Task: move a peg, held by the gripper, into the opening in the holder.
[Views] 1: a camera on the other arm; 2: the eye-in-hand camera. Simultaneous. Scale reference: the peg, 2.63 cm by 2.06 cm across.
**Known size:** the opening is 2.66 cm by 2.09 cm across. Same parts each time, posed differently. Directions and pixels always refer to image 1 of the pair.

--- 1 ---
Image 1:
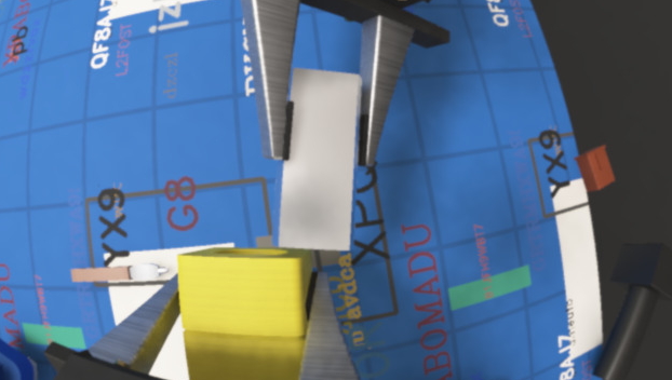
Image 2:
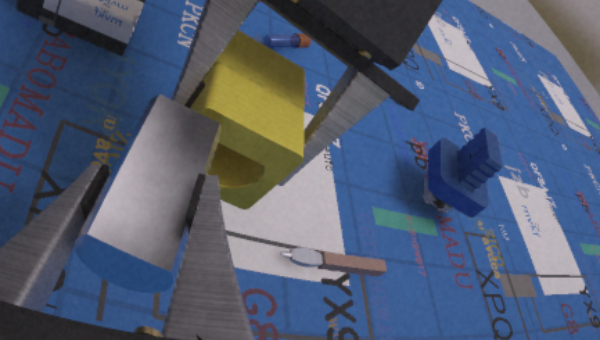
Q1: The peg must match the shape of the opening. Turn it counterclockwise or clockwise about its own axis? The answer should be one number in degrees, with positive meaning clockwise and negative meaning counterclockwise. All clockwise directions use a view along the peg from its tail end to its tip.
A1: +8

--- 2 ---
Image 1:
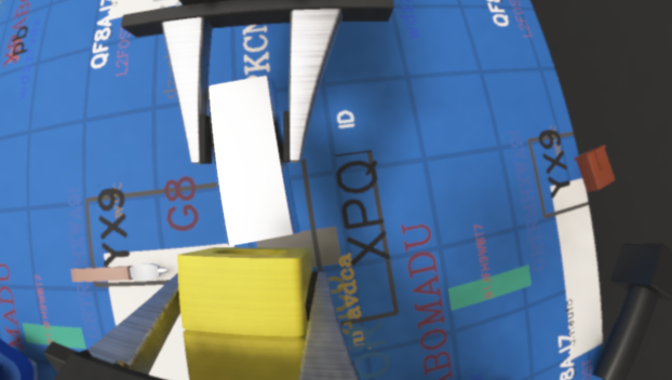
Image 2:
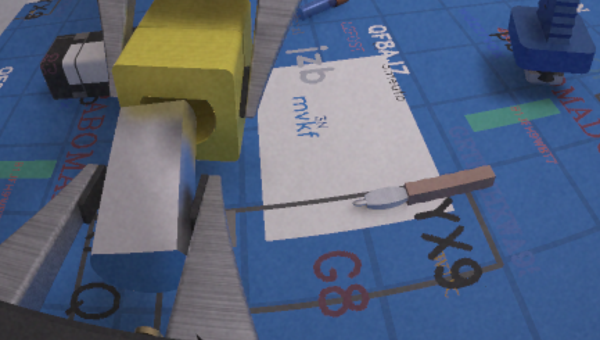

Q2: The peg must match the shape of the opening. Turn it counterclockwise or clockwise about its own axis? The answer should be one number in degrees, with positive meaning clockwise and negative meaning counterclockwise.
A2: +5

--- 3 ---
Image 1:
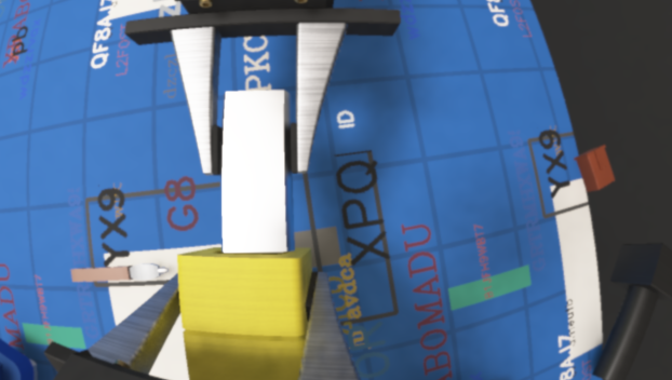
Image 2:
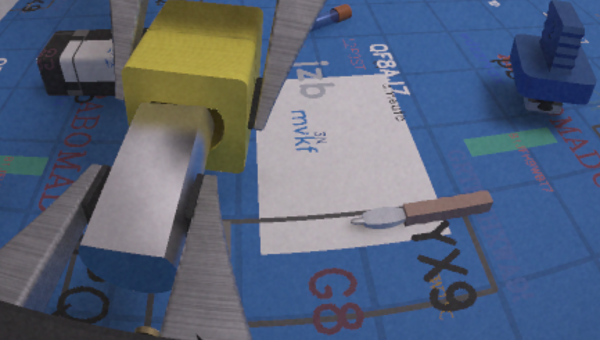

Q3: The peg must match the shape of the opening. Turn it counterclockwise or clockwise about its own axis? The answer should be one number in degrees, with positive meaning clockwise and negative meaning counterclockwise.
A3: +4

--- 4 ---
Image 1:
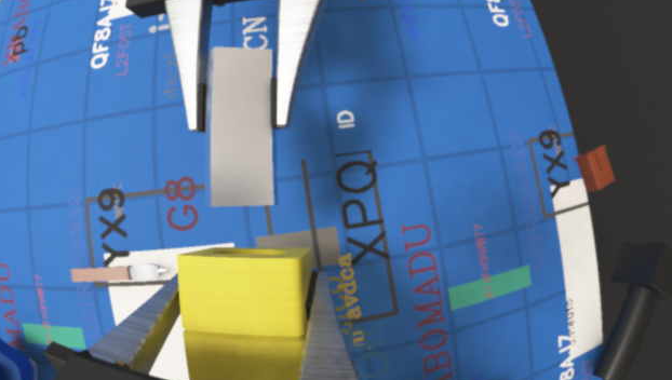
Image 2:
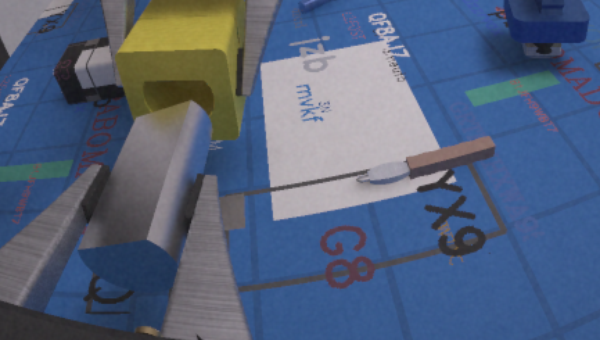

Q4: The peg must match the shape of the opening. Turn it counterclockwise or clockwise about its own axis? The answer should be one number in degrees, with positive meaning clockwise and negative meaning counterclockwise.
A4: +18
